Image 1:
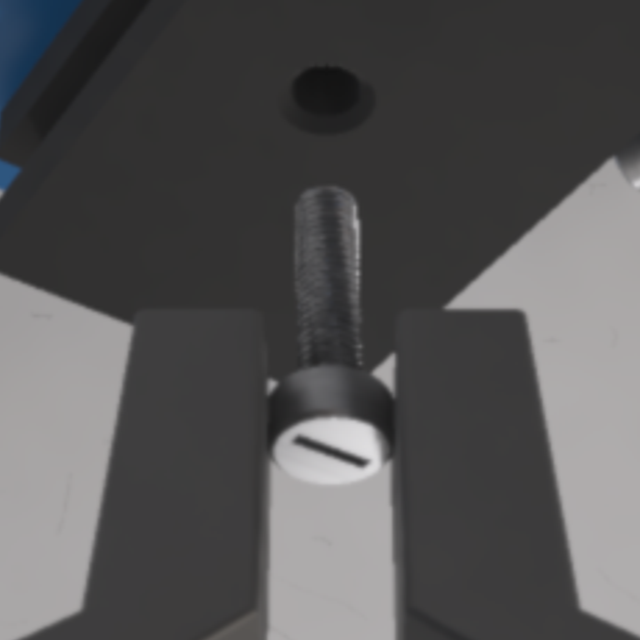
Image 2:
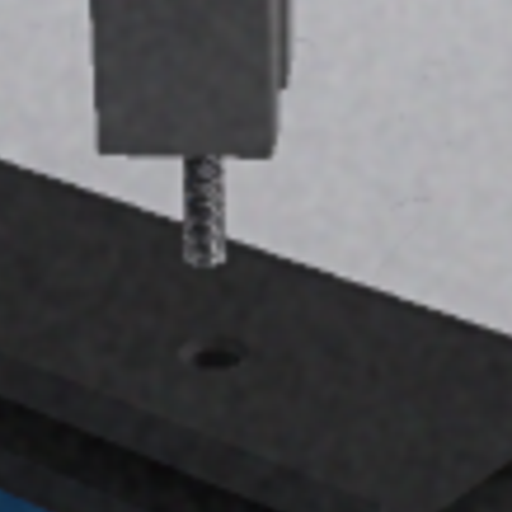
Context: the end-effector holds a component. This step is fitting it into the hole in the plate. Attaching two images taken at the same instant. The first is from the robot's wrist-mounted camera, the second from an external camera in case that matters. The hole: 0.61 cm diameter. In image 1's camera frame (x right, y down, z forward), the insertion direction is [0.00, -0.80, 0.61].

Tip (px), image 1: (326, 204)
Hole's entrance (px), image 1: (326, 100)
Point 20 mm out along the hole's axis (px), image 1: (326, 278)
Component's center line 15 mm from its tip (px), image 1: (329, 349)
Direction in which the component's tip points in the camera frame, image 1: [-0.02, -0.79, 0.61]
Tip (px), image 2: (205, 257)
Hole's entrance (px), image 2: (214, 352)
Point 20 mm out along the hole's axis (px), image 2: (211, 204)
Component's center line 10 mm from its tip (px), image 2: (203, 181)
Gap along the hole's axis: 12.9 mm
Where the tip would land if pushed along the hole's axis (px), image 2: (206, 352)
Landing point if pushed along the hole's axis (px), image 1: (326, 93)
